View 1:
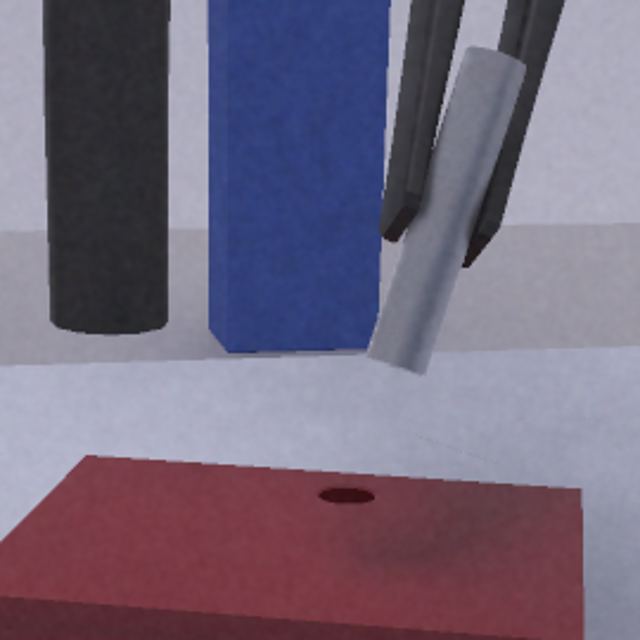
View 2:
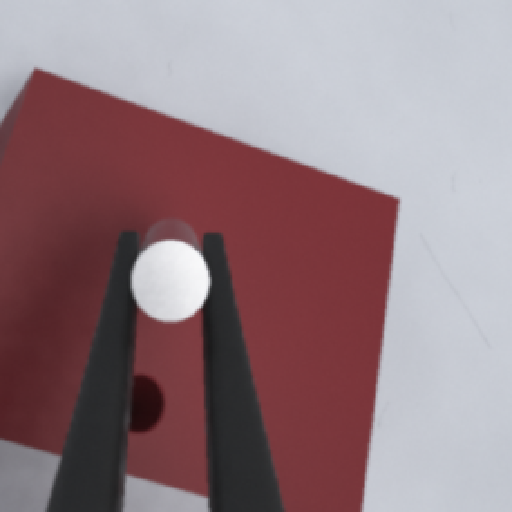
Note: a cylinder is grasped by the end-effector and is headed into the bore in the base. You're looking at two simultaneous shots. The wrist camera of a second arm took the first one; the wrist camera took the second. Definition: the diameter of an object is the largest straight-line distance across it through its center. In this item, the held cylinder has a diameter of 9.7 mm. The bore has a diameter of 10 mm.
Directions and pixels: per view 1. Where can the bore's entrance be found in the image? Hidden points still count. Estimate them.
[346, 494]
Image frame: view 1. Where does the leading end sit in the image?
[395, 366]
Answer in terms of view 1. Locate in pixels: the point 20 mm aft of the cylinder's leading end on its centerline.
[436, 240]
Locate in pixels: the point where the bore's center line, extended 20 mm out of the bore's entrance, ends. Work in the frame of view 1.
[350, 382]
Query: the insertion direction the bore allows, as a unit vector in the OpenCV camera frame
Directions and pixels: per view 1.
[-0.03, 0.93, 0.37]
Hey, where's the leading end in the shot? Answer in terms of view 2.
[170, 246]
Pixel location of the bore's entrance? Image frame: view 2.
[139, 403]
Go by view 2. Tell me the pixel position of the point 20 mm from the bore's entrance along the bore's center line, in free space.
[172, 405]
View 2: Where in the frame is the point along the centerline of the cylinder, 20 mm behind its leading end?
[170, 257]
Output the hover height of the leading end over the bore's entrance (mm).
29
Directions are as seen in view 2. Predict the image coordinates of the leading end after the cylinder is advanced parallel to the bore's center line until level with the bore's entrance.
[126, 265]
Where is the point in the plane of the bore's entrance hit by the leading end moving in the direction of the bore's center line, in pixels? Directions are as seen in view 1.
[387, 544]
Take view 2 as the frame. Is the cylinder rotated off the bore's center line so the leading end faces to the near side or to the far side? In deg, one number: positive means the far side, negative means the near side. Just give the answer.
20.5
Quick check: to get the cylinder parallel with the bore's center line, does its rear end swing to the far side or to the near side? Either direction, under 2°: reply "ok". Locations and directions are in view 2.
Far side
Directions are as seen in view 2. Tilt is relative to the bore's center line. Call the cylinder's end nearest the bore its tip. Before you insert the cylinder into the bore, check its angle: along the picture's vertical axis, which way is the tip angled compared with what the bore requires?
Up
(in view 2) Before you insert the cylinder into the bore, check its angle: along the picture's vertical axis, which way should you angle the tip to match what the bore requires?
Down
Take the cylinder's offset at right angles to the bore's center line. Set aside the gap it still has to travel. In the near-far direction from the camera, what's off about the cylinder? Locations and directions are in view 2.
It's too far from the camera.
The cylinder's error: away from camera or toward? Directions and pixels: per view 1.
Toward the camera.
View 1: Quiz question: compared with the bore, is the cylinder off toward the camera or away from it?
Toward it
